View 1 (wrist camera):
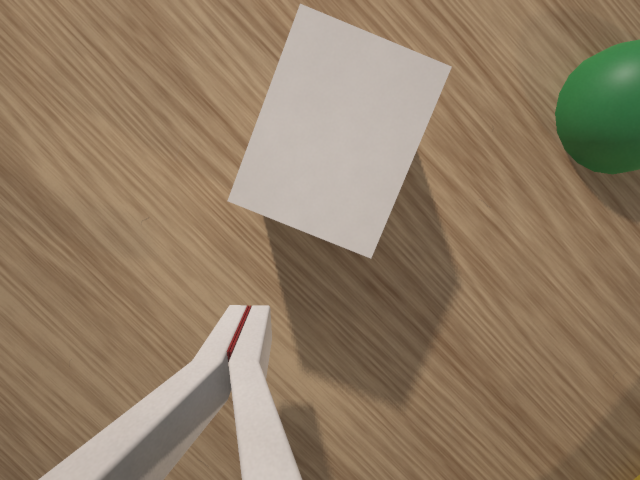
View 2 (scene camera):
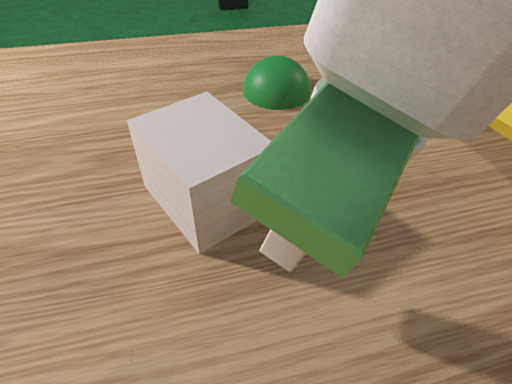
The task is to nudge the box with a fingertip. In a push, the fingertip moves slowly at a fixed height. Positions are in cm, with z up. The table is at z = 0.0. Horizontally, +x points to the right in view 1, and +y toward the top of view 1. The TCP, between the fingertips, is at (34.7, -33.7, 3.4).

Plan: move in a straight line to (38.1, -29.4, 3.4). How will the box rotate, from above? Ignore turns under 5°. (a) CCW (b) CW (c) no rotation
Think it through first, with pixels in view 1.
The push goes from (250, 322) to (340, 211).
In view 1, it goes mostly up.
The center of mass is at (334, 152). Projected to the push's height, it's at (335, 146).
The push's line passes right of the center of mass.
Pushing up, right of the center of mass, turns it counterclockwise.
Answer: a

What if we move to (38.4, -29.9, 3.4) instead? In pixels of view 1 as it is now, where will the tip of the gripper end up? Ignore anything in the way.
(348, 223)

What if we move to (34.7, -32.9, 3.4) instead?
(250, 302)

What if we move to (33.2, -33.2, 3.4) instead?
(210, 310)

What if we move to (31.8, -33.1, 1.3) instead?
(198, 293)

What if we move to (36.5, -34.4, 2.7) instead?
(298, 334)
